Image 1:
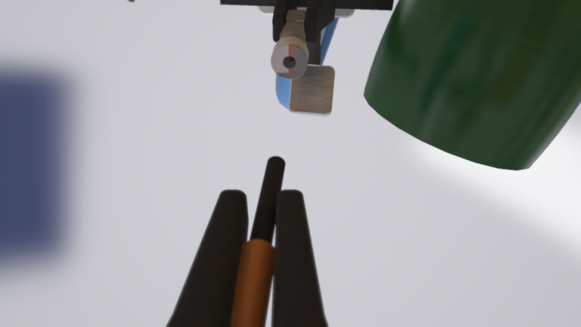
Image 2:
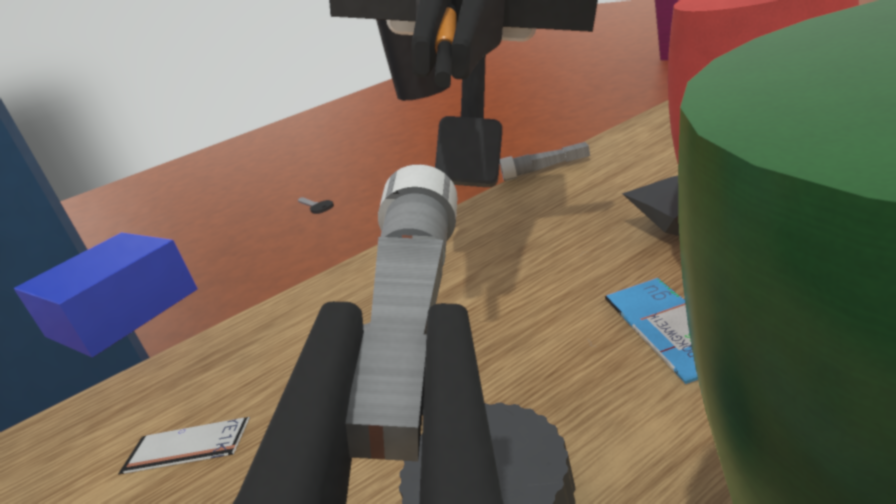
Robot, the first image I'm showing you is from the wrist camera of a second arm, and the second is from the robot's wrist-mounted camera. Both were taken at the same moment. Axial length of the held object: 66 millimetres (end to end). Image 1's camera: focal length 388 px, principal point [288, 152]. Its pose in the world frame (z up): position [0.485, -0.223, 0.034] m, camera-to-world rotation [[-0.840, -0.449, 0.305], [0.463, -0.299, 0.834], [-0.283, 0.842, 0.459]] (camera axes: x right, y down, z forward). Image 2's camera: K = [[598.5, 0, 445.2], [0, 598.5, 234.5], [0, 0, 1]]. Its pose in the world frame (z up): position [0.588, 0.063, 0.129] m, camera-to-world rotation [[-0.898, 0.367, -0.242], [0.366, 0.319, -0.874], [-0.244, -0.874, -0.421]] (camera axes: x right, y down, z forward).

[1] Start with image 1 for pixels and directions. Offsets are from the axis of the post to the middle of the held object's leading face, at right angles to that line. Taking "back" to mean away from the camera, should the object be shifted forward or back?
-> forward
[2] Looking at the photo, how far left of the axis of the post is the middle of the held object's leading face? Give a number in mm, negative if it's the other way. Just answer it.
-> 3.2
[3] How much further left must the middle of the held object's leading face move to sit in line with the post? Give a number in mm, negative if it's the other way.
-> -3.2
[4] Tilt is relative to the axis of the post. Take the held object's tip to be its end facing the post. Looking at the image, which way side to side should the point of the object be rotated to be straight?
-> Left
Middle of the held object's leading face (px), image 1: [289, 62]
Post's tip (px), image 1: [276, 163]
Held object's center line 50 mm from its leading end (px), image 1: [295, 25]
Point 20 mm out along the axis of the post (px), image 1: [283, 127]
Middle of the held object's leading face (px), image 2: [420, 196]
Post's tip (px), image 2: [442, 79]
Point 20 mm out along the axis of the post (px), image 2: [441, 103]
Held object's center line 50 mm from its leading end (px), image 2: [395, 358]
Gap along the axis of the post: 74.9 mm
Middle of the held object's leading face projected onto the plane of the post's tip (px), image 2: [432, 77]
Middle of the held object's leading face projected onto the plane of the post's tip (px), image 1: [265, 164]
